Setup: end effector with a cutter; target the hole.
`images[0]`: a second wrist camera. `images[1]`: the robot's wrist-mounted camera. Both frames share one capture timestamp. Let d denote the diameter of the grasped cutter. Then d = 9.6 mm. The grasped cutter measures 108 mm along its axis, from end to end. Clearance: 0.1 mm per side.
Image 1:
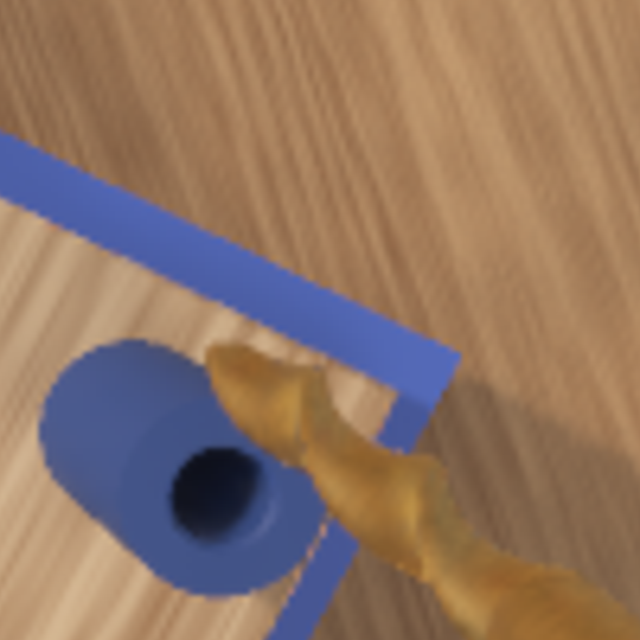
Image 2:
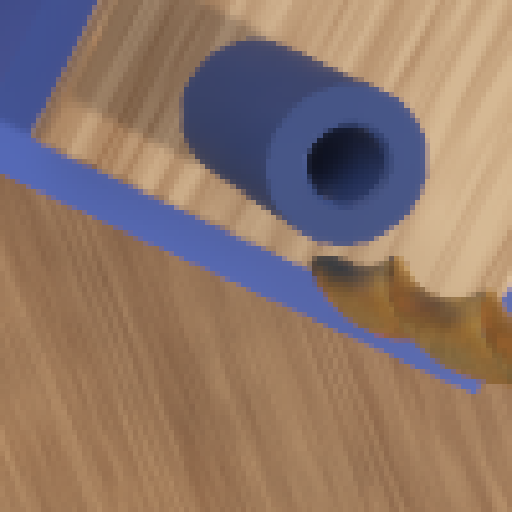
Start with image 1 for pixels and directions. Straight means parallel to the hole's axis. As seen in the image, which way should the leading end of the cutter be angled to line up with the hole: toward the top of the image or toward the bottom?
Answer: bottom
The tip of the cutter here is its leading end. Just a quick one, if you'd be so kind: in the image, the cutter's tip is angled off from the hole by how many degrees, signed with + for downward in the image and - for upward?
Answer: -8°
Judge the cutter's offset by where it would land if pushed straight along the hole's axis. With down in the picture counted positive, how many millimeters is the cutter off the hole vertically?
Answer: -13.5 mm
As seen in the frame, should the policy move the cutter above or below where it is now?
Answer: Below
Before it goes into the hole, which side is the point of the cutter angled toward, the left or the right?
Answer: It's angled toward the left.
